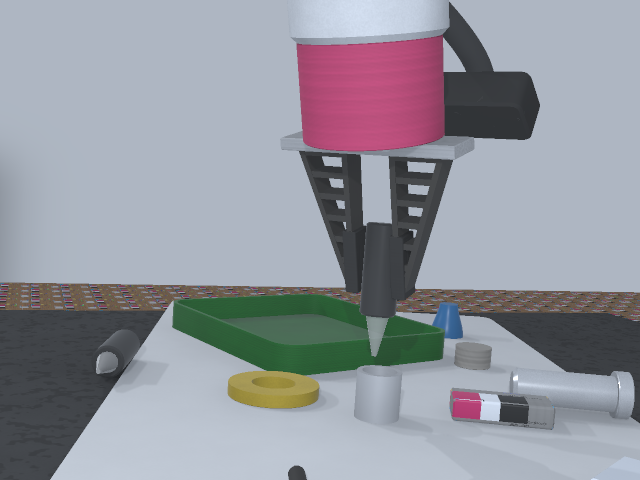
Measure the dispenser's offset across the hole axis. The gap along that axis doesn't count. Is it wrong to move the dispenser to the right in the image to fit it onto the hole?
No
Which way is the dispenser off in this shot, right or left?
It's off to the left.
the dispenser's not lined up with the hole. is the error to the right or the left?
to the left
